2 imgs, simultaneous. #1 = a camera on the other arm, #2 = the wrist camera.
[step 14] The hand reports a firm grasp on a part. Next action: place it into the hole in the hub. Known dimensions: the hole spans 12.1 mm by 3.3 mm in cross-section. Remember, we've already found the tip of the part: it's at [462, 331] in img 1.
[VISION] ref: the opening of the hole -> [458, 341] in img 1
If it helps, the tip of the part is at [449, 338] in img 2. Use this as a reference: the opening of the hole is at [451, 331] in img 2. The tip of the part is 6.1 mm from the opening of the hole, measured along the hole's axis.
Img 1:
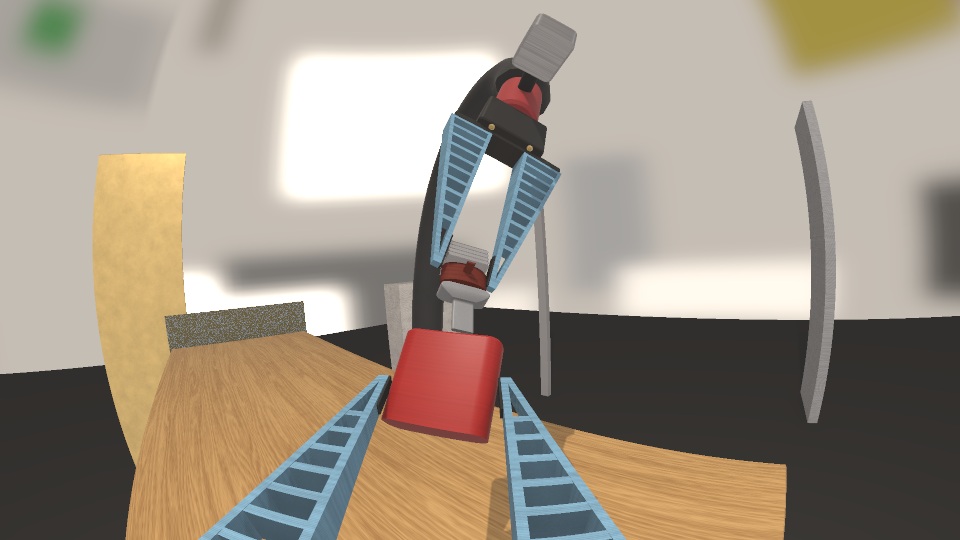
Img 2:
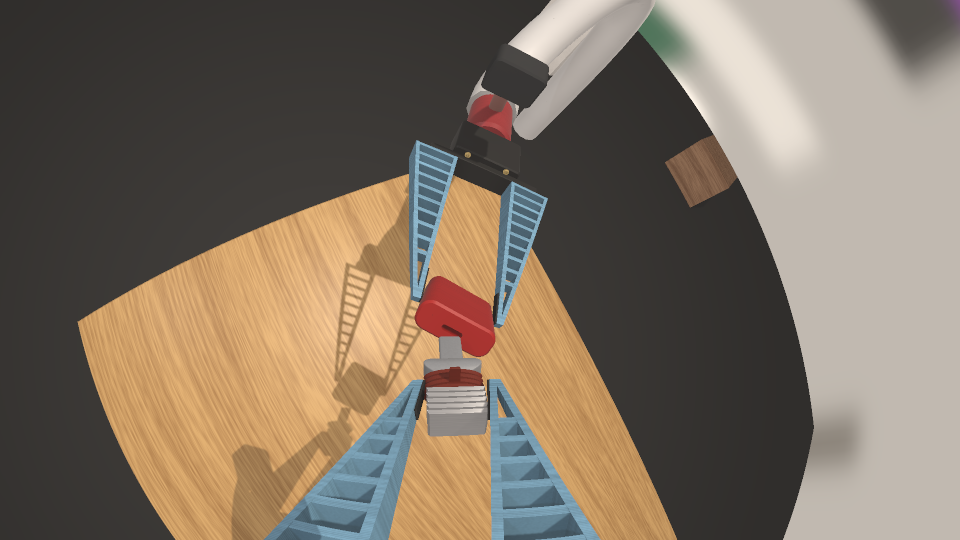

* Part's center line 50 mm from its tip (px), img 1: [464, 260]
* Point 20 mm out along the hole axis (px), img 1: [466, 305]
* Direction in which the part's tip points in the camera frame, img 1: [0.01, 0.69, -0.72]
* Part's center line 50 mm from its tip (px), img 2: [456, 415]
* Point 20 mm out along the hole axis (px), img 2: [449, 349]
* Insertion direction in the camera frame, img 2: [-0.02, -0.27, 0.96]
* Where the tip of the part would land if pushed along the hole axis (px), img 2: [450, 332]
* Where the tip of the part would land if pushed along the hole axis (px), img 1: [459, 343]
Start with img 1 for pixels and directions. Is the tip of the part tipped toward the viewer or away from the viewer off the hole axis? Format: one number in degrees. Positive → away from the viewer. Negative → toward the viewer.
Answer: -10
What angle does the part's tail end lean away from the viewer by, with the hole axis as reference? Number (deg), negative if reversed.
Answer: 10
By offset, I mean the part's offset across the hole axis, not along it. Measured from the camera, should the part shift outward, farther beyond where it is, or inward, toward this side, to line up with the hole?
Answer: Inward
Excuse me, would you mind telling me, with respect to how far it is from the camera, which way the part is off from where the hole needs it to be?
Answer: Too far from the camera
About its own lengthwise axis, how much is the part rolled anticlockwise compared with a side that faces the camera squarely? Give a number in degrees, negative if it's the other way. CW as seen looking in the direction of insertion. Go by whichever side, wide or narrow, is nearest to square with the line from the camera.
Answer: 18
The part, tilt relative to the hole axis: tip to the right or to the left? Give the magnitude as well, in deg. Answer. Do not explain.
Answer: Right, 9°
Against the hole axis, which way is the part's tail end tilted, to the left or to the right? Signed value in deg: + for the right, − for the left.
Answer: -9
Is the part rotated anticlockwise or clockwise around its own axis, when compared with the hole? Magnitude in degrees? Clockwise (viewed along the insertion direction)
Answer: Anticlockwise, 28°
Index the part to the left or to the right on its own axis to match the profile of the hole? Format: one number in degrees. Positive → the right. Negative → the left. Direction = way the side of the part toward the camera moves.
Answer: -28
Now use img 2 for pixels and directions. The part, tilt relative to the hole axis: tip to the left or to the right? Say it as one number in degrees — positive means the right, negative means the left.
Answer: -8
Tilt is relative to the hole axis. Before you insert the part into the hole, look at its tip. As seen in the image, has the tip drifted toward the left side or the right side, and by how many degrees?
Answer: The left side, 8 degrees
